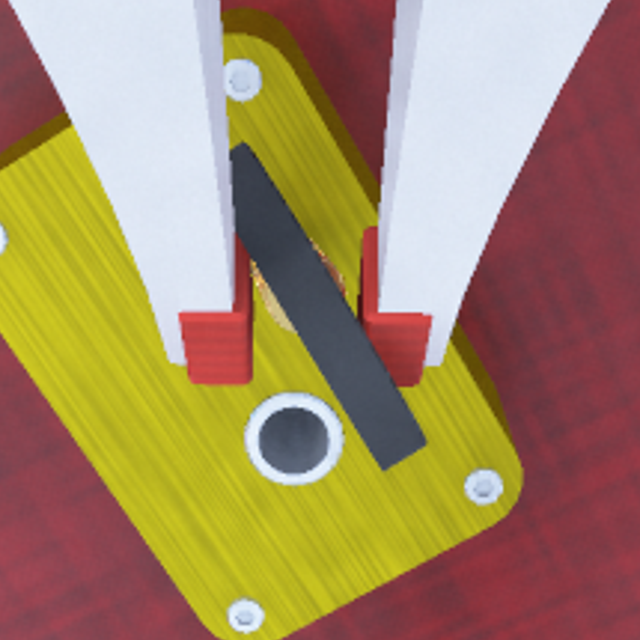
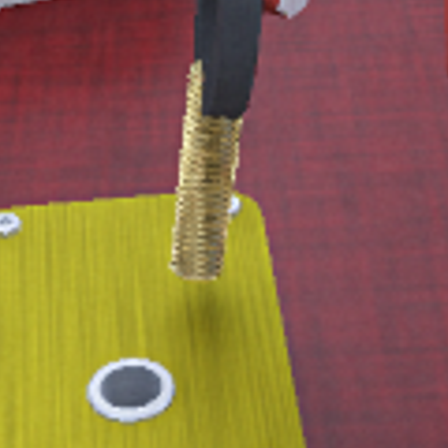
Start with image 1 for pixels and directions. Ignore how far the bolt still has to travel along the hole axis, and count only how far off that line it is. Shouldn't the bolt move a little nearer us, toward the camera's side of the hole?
No
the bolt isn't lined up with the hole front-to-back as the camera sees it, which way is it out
forward, toward the camera
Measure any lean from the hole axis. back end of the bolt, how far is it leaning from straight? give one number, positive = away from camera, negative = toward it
-8.9°
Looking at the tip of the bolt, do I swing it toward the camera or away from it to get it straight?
Toward
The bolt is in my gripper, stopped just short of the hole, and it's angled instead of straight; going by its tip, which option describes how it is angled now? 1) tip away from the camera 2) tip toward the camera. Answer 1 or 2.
1
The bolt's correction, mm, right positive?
2 mm
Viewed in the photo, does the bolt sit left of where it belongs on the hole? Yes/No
Yes
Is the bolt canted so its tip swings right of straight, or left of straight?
Left
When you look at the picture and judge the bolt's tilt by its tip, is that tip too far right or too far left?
The tip is too far left.
